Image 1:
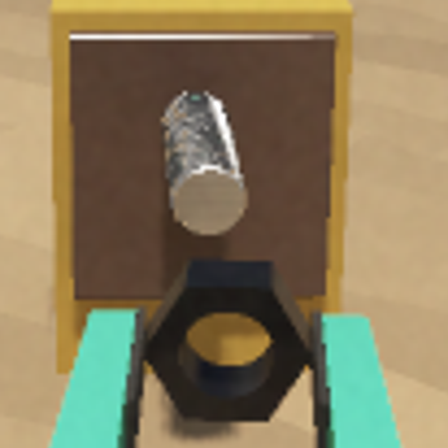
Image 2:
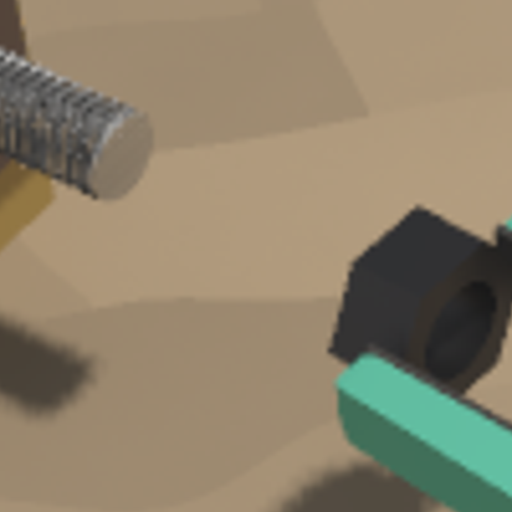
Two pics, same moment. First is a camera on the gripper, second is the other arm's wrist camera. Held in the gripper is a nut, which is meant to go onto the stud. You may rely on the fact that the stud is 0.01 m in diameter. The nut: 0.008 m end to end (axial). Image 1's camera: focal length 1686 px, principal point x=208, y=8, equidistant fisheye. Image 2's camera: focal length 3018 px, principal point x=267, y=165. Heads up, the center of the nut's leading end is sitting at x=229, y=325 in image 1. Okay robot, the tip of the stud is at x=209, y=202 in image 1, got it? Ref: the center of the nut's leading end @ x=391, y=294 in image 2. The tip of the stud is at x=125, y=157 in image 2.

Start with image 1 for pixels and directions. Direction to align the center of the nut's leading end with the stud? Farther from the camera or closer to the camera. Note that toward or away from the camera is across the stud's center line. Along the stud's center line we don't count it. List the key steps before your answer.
Image 1: leading end at x=229, y=325, stud at x=209, y=202
Image 2: leading end at x=391, y=294, stud at x=125, y=157
Let g be the gap along the axis, d the offset away from image 1's camera, and s the offset to the right in image 1
s ≈ -0.1 mm
In image 1 it looks 14.1 mm out along the axis: 0.37 g + 0.93 d = 14.1
In image 2 it looks 28.0 mm out along the axis: 0.86 g + 0.45 d + 0.24 s = 28.0
Solving: g = 31.1 mm, d = 2.8 mm
Final answer: closer
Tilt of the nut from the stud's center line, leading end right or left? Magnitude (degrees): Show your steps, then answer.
Leading end at x=229, y=325
10 mm back along its center line: x=226, y=361
If it were straight, that would be at x=236, y=365
The difference has a component of 9.0 px left
At about 9.31 px/mm, that's 9.0 / 9.31 = 1.0 mm
Its rear end leans asin(1.0 / 10) = 6° that way, so its leading end points right
Final answer: right, 6°
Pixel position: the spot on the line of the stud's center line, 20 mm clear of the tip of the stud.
x=220, y=264
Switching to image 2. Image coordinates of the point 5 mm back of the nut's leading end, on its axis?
x=431, y=316
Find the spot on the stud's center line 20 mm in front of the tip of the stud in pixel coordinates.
x=289, y=232
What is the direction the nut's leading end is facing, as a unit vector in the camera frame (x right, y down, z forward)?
[-0.73, -0.38, 0.56]
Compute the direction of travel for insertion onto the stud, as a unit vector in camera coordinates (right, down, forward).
[-0.80, -0.36, 0.47]
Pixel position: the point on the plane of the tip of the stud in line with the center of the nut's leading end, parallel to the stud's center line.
x=130, y=174
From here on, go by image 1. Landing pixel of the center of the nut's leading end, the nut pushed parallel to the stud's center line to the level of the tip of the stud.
x=211, y=220
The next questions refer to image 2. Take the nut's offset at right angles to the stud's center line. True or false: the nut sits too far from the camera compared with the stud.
True
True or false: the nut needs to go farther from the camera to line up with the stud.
False
